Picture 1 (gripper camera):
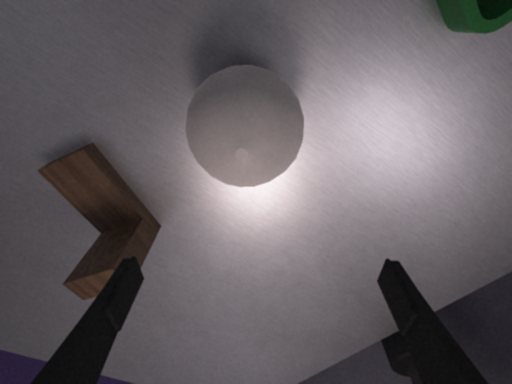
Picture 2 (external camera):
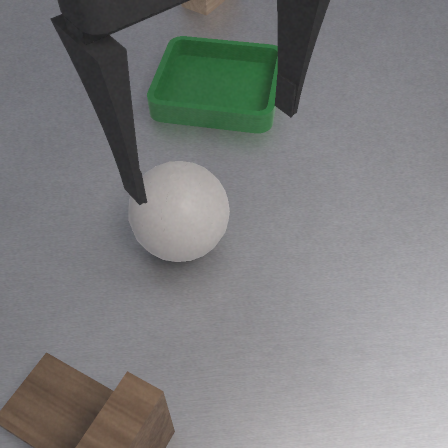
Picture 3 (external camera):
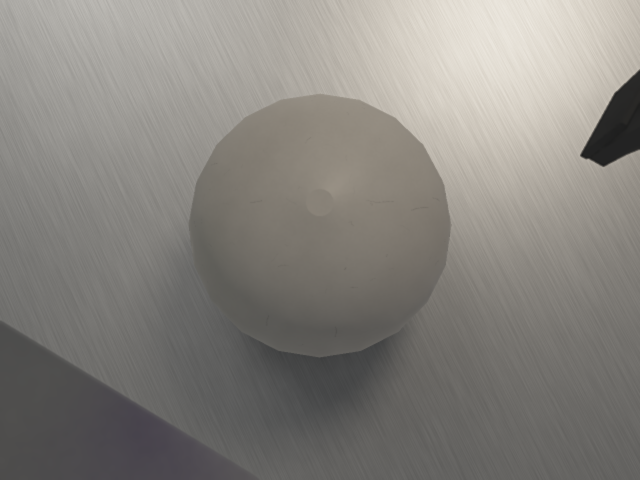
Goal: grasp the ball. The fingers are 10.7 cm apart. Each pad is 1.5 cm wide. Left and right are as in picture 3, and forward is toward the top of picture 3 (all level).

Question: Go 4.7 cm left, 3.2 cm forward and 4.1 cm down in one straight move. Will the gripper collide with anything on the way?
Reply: No.
